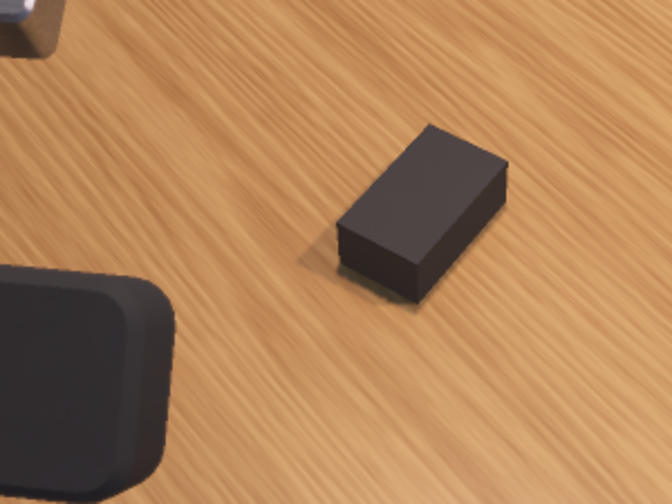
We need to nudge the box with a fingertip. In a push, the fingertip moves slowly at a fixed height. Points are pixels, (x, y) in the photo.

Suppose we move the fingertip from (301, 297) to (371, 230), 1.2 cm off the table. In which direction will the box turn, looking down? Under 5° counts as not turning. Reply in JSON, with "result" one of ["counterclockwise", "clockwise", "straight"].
{"result": "clockwise"}
